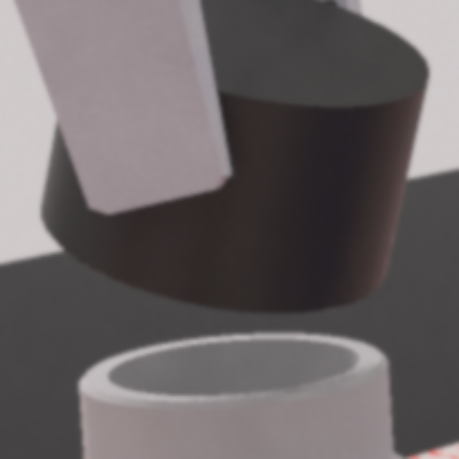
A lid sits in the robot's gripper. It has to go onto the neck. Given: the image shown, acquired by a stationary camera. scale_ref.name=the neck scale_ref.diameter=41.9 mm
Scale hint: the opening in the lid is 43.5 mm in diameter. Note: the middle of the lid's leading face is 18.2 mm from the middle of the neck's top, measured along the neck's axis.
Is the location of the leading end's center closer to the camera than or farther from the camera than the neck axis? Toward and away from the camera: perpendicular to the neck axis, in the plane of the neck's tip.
Closer
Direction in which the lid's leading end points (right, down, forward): [-0.22, 0.93, 0.29]
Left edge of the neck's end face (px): (85, 377)

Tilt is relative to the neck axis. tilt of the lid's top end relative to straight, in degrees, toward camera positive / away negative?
+12.9°
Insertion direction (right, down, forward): [0.05, 0.99, 0.11]
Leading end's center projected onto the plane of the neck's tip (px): (223, 371)
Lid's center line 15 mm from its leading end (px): (235, 136)
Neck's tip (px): (234, 366)
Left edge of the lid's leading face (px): (40, 211)
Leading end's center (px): (214, 238)

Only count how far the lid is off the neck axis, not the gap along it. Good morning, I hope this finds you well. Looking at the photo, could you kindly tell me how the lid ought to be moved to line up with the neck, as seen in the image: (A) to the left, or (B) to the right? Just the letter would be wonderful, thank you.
B

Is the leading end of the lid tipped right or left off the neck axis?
Left

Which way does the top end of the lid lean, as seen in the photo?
Right
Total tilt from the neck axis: 18.8 degrees
